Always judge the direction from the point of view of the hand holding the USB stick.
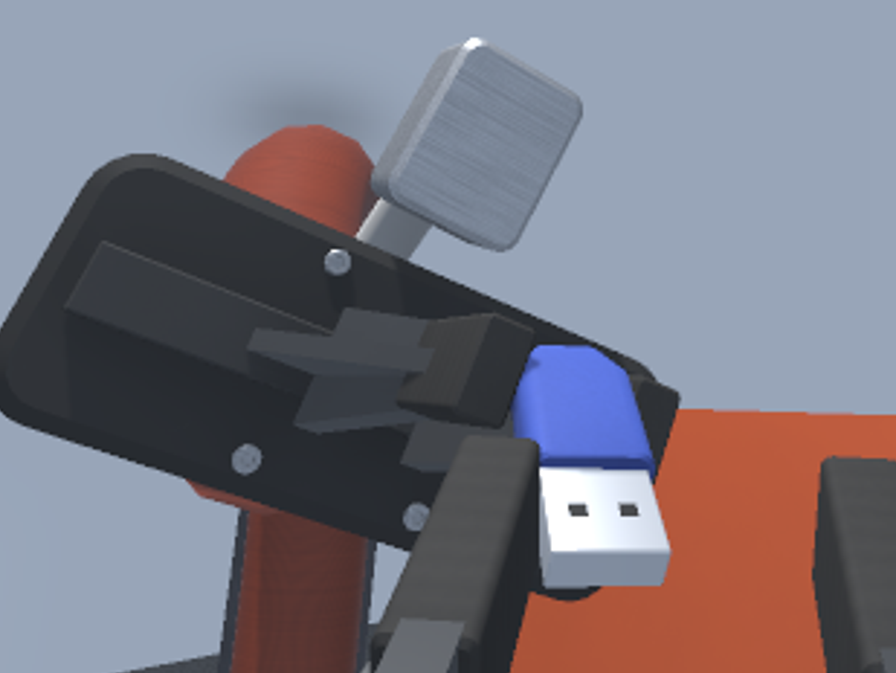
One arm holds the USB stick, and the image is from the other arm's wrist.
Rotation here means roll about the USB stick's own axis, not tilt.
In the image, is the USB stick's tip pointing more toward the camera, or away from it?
Toward
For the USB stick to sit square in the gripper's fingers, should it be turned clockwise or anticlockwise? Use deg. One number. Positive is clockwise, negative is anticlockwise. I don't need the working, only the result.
-21.2
